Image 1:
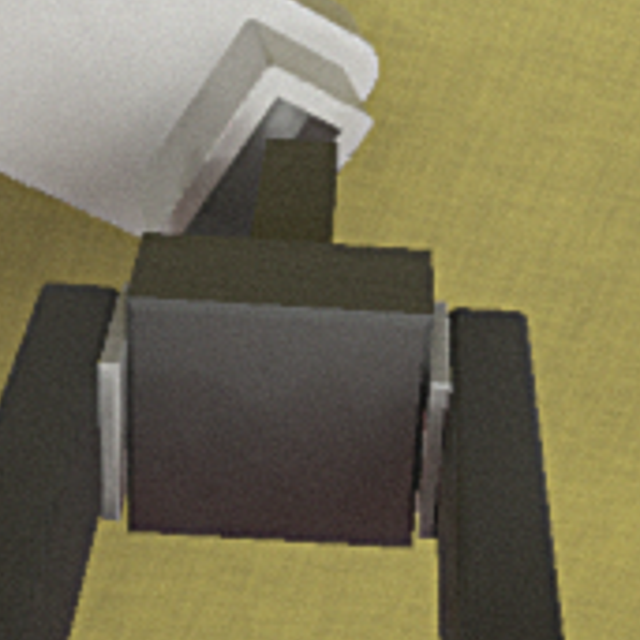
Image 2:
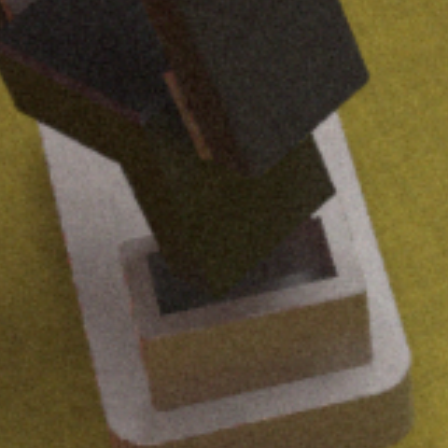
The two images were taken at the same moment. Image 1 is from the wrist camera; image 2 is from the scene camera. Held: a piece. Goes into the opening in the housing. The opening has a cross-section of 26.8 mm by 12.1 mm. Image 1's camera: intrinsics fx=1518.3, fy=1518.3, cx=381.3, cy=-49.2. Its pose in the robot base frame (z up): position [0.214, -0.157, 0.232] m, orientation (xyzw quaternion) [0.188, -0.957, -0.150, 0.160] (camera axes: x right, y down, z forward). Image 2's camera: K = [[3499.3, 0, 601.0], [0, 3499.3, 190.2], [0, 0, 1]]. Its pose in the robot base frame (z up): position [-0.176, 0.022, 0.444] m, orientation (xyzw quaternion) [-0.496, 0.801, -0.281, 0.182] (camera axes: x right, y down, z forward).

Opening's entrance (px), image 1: (261, 183)
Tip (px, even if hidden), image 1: (300, 210)
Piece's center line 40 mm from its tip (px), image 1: (278, 394)
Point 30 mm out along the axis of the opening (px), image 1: (301, 294)
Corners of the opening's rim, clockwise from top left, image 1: (277, 95), (343, 130), (245, 269), (178, 237)
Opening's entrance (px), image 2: (241, 265)
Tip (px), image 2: (257, 239)
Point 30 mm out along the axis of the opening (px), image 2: (221, 135)
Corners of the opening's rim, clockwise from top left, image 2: (145, 254), (320, 215), (338, 276), (160, 316)
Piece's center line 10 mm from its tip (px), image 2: (235, 191)
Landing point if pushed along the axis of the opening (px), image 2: (262, 278)
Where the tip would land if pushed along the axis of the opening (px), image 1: (288, 179)
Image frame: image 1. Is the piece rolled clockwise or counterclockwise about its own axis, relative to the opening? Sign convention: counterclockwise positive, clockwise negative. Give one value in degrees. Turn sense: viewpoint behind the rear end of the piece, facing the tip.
32
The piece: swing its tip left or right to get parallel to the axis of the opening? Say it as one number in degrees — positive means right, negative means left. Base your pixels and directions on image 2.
-12
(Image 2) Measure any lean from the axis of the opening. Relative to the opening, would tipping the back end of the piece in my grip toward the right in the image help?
Yes
